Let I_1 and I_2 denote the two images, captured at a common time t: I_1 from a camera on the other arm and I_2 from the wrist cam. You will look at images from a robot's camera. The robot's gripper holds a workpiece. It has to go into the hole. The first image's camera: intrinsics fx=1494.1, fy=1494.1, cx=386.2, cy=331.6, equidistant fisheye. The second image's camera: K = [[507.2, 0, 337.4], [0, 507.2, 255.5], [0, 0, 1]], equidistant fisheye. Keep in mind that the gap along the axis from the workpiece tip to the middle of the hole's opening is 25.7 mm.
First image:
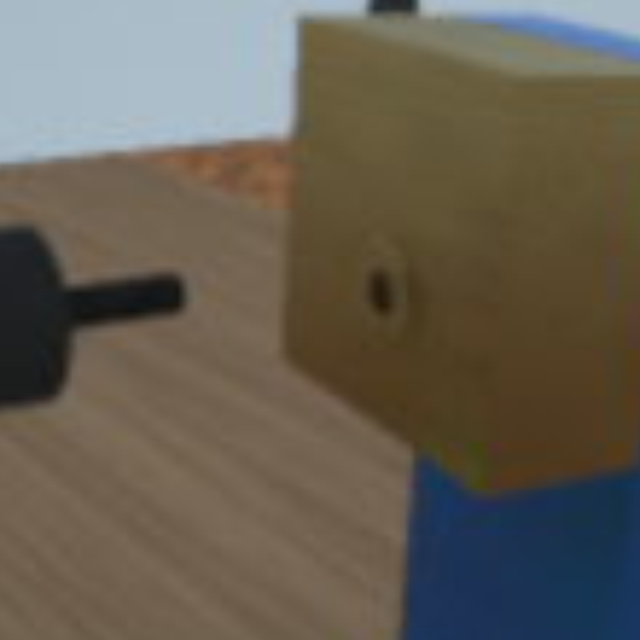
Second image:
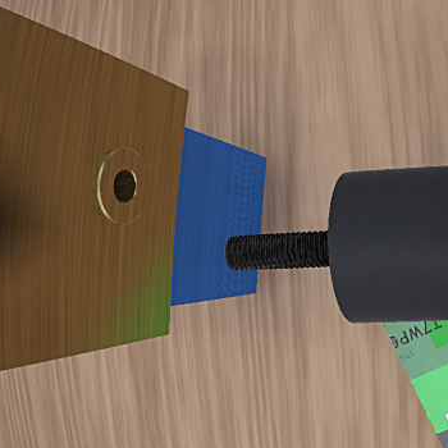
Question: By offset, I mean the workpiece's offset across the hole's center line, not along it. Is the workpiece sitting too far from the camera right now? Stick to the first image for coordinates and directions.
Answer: Yes

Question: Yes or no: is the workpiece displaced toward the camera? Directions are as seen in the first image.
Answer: No

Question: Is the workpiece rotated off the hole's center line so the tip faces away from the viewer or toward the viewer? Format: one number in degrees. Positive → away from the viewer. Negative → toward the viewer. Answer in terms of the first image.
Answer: 7

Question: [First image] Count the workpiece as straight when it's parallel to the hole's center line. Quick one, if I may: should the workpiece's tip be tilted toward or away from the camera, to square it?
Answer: Toward

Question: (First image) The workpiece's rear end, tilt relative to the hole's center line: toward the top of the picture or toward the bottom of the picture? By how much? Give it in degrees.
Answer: 2° down

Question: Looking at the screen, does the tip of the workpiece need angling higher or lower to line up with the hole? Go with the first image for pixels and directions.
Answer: Lower

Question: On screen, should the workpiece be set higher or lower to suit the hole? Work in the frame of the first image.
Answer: lower
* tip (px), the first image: (176, 293)
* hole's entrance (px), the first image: (380, 294)
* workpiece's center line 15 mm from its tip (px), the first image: (77, 307)
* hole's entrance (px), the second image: (125, 186)
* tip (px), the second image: (232, 253)
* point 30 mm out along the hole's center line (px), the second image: (259, 188)
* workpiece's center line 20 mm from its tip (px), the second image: (344, 247)
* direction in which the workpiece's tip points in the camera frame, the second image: [-0.95, 0.04, 0.32]
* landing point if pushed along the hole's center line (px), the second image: (122, 242)
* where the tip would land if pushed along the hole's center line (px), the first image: (340, 276)
